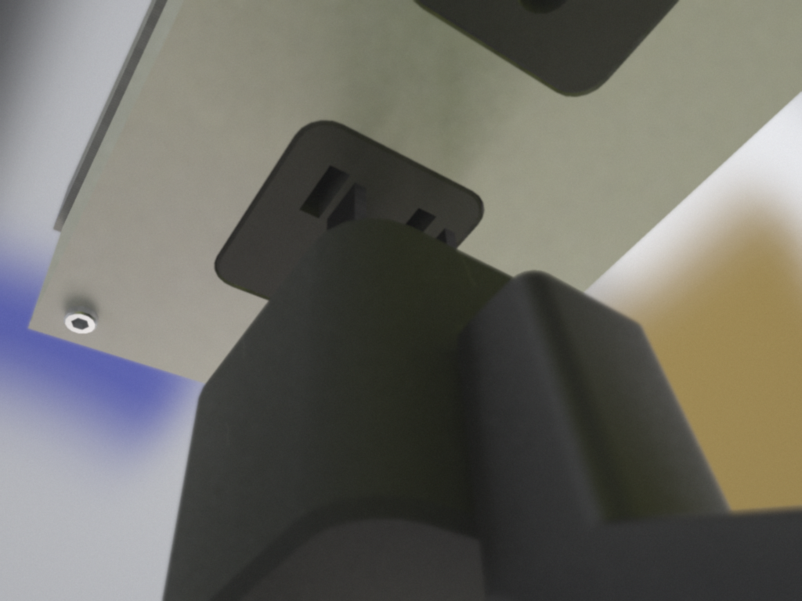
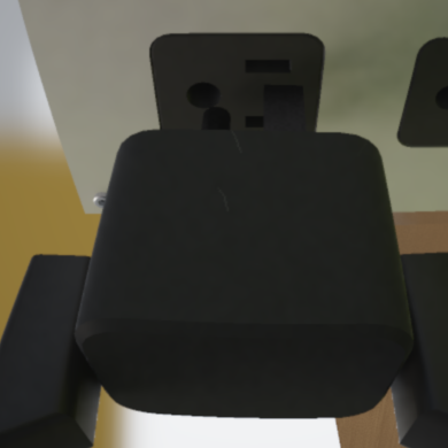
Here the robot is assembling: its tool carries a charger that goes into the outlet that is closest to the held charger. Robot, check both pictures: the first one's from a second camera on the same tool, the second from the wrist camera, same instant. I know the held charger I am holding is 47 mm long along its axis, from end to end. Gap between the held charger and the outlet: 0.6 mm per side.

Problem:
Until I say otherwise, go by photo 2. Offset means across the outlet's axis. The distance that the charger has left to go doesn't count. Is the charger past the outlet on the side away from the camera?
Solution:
Yes
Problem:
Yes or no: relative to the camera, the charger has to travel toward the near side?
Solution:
Yes
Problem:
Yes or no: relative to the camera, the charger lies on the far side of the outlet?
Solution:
Yes
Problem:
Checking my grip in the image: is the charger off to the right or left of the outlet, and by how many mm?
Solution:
Right, 2.3 mm
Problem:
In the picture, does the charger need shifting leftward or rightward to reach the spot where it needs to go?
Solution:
It needs shifting leftward.
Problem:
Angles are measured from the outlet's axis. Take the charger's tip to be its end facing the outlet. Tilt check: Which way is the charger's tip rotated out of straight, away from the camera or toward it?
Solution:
The tip is rotated 2° away from the camera.
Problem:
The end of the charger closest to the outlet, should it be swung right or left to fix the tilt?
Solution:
It should be swung left.
